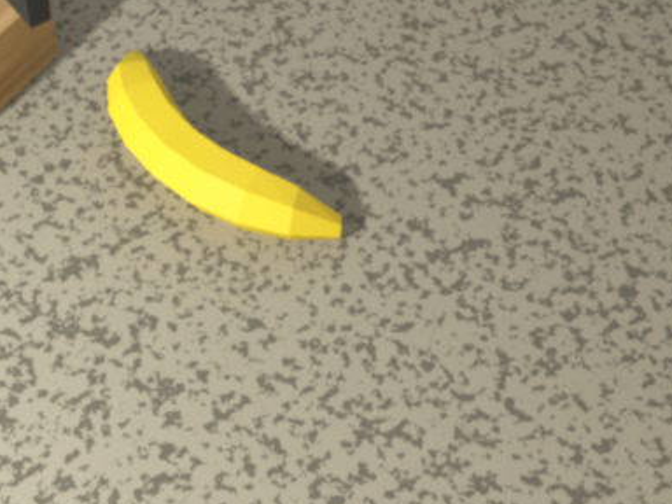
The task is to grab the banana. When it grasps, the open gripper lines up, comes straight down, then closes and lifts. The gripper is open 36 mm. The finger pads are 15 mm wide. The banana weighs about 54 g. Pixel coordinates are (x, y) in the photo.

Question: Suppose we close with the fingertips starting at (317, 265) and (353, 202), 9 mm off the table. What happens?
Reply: It slips out of the fingers as they lift.
